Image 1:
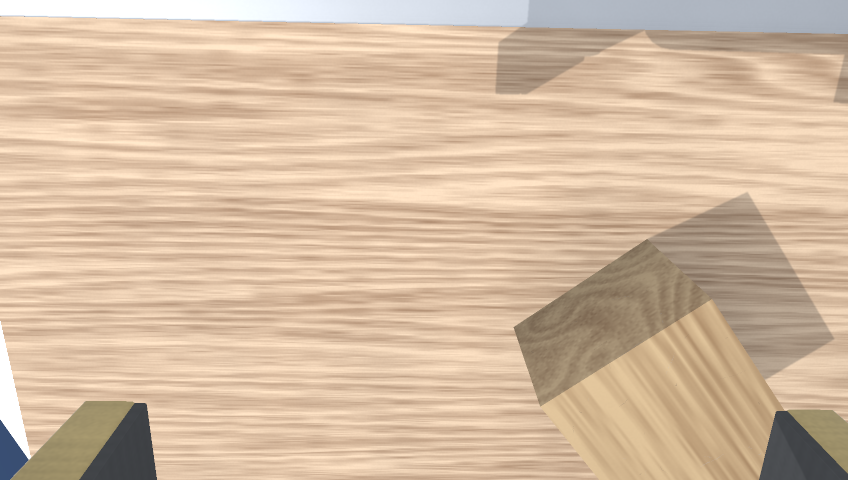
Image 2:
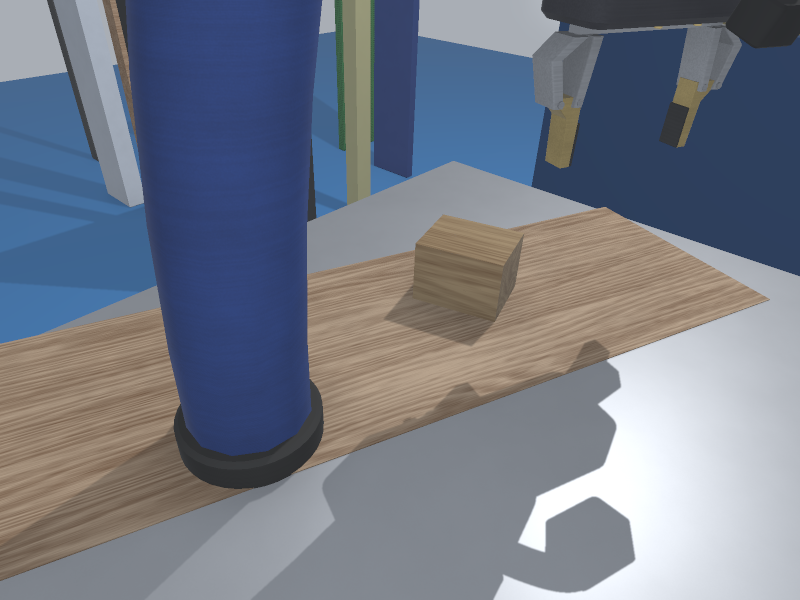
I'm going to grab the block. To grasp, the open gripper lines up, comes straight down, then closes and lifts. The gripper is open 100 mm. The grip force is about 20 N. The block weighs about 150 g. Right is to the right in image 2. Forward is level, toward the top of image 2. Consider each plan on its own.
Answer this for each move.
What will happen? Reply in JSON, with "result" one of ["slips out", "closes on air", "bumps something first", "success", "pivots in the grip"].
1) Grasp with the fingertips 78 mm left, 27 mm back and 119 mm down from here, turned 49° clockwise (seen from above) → {"result": "bumps something first"}
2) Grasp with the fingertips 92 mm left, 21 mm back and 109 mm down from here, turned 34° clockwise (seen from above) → {"result": "slips out"}
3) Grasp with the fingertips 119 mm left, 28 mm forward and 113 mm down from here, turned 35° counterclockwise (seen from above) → {"result": "success"}
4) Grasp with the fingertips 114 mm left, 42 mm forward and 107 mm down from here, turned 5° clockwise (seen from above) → {"result": "slips out"}
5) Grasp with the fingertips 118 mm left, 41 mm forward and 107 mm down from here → {"result": "slips out"}
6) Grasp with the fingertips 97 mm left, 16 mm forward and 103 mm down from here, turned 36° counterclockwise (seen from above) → {"result": "success"}
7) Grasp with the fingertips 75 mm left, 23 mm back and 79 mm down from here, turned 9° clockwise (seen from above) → {"result": "closes on air"}
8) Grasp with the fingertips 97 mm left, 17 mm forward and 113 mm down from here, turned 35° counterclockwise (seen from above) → {"result": "success"}
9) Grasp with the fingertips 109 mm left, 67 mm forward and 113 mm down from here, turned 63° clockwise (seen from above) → {"result": "bumps something first"}
